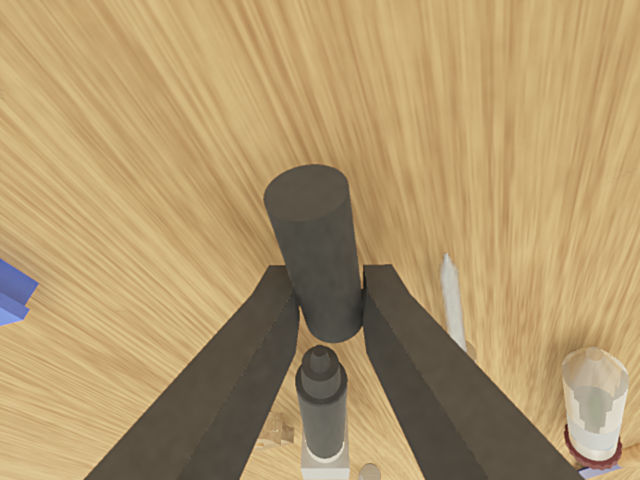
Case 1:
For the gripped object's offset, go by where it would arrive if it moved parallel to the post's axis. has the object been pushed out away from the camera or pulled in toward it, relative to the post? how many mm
pushed out away from the camera, 2.2 mm
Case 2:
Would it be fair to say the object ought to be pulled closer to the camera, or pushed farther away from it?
pulled
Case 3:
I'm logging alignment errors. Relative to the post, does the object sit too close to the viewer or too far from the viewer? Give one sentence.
It sits too far from the viewer.
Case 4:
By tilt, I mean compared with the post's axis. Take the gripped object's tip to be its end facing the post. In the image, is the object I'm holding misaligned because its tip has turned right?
Yes
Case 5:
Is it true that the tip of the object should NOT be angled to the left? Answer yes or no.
no
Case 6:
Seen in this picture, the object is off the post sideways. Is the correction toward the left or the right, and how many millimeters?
Toward the left, 5.3 mm
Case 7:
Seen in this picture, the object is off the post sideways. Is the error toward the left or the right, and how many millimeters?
Toward the right, 5.3 mm
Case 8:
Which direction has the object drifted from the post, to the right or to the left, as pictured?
It has drifted to the right.
